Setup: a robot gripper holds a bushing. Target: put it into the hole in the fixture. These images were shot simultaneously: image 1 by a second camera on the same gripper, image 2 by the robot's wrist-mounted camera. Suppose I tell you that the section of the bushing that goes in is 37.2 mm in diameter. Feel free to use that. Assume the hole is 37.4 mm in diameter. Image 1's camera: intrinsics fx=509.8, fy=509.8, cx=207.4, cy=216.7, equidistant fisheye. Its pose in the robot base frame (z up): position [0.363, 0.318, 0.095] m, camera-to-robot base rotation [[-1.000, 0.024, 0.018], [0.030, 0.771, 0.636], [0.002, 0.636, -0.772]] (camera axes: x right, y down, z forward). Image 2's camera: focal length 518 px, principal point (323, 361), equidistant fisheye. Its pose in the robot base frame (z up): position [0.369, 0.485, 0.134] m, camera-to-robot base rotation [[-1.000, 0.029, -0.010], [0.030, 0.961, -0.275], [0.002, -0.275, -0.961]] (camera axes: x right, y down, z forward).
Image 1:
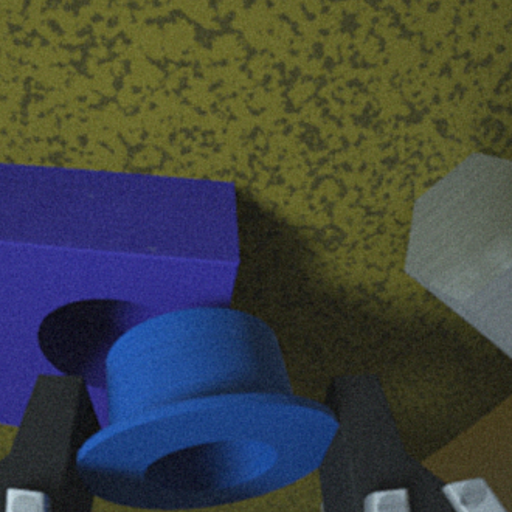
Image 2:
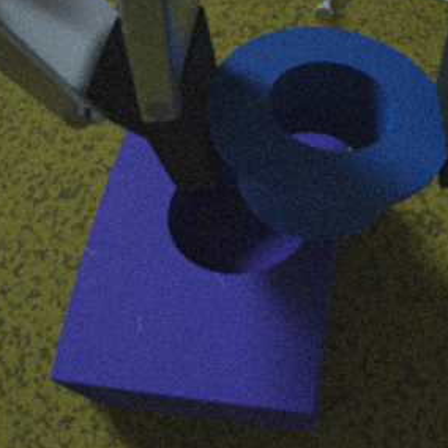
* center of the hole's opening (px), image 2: (240, 206)
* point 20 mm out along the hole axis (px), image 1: (105, 426)
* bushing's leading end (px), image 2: (314, 172)
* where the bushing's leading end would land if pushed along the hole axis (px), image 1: (193, 339)
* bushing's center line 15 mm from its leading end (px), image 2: (324, 133)

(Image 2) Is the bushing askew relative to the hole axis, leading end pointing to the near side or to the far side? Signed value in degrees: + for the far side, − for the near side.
2

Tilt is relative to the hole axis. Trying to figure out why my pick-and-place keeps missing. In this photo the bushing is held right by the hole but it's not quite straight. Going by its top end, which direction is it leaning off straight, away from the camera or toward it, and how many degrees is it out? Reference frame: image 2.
Toward the camera, 2°
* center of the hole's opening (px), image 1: (115, 351)
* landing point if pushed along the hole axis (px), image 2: (314, 188)
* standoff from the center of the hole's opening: 6.5 mm
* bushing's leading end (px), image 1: (193, 363)
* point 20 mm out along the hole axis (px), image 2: (227, 156)
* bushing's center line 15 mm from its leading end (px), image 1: (203, 424)

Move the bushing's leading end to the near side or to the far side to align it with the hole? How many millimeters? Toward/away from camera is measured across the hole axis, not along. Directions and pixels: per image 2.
2.4 mm to the near side
